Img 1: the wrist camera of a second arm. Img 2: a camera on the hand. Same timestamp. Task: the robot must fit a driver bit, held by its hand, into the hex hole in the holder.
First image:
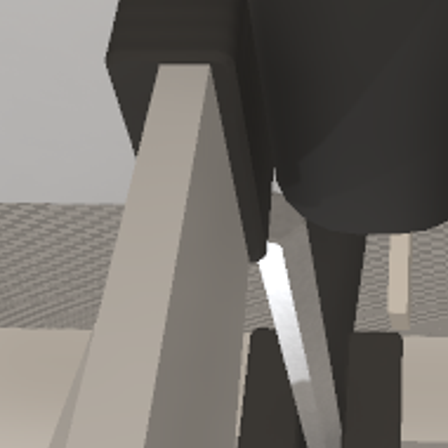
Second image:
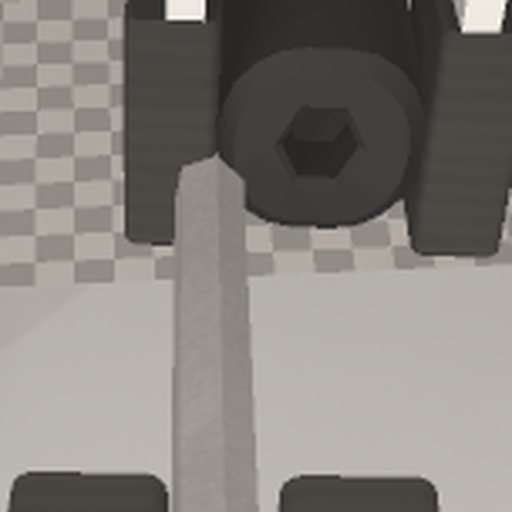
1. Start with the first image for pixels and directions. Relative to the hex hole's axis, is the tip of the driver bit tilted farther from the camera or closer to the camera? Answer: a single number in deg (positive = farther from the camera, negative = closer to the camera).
0.3
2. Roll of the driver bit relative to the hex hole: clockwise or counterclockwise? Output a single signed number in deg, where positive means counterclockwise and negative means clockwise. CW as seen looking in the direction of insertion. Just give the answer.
19.8
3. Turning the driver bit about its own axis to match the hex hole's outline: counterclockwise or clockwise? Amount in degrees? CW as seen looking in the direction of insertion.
Clockwise, 19.8°
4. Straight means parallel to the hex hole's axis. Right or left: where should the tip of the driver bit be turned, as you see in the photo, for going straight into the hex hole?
right
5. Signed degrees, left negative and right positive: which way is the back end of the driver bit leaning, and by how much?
+1.5°
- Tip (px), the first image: (276, 216)
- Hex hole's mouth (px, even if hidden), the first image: (378, 164)
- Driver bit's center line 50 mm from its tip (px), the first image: (316, 400)
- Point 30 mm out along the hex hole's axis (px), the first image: (378, 307)
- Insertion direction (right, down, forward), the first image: [0.00, -0.61, -0.79]
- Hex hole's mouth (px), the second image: (320, 148)
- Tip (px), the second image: (208, 188)
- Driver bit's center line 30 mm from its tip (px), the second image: (212, 403)
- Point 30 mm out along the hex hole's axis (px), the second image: (332, 345)
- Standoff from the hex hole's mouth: 9 mm
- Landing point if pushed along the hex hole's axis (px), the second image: (210, 139)
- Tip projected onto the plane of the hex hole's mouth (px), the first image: (268, 168)
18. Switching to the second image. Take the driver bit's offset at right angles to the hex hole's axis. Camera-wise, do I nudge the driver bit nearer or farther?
farther
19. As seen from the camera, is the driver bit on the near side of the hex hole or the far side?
near
